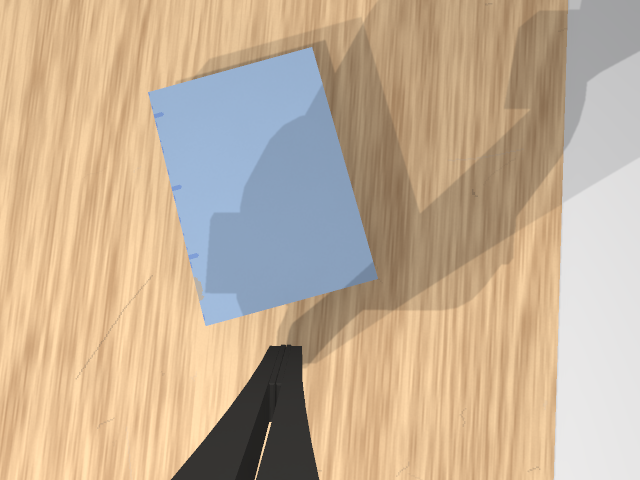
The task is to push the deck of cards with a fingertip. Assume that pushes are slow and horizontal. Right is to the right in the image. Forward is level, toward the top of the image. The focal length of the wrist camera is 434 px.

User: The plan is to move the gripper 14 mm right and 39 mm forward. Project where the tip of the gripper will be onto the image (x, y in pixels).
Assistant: (326, 249)

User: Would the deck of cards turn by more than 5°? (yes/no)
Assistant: yes

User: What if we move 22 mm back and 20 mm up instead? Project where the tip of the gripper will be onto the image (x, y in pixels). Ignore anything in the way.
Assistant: (279, 447)
